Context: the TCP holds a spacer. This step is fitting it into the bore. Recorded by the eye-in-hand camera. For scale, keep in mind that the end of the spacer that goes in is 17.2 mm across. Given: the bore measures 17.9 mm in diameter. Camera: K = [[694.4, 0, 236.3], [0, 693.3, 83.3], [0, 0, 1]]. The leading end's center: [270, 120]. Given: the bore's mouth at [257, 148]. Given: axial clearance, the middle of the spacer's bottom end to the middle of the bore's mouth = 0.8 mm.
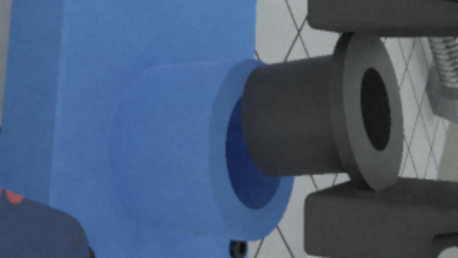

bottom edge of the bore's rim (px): [258, 209]
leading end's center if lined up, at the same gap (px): [262, 148]
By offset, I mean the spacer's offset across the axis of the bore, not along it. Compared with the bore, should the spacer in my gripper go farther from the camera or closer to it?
It should go closer to the camera.
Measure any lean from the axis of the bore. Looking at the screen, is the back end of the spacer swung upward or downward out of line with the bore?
upward
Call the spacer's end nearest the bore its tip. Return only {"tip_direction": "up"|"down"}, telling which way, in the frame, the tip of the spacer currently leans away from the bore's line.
{"tip_direction": "down"}
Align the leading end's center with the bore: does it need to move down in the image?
yes
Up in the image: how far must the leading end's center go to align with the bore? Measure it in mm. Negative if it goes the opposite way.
-4.2
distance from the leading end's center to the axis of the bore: 5.1 mm
